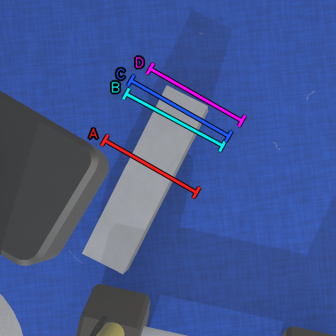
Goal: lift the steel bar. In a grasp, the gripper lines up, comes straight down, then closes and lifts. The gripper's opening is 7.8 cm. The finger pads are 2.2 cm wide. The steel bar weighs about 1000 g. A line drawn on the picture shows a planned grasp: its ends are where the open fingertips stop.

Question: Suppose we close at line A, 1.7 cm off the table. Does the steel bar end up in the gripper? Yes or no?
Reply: Yes
